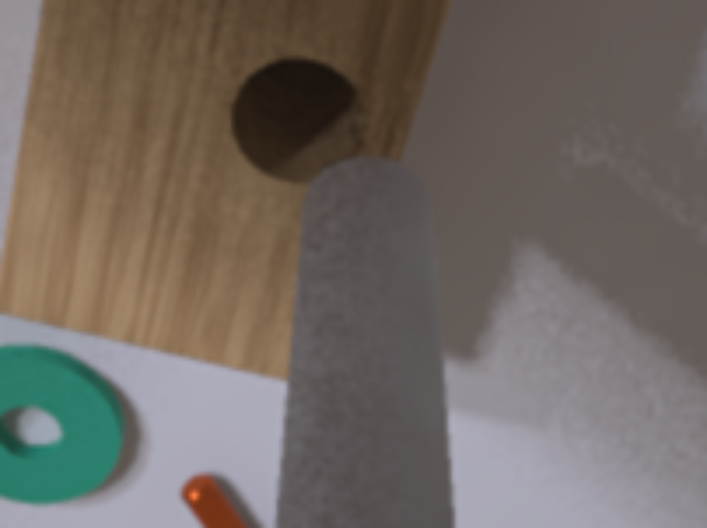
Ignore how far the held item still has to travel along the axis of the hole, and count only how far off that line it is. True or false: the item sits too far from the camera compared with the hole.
True

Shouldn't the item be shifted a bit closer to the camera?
Yes

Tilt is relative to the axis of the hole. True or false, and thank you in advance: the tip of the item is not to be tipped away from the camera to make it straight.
False

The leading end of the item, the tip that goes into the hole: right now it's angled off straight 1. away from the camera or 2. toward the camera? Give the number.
2

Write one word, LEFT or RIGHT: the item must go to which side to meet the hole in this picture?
LEFT

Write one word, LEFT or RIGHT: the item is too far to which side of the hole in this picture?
RIGHT

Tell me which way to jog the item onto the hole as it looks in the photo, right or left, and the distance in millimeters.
Left, 9.8 millimeters
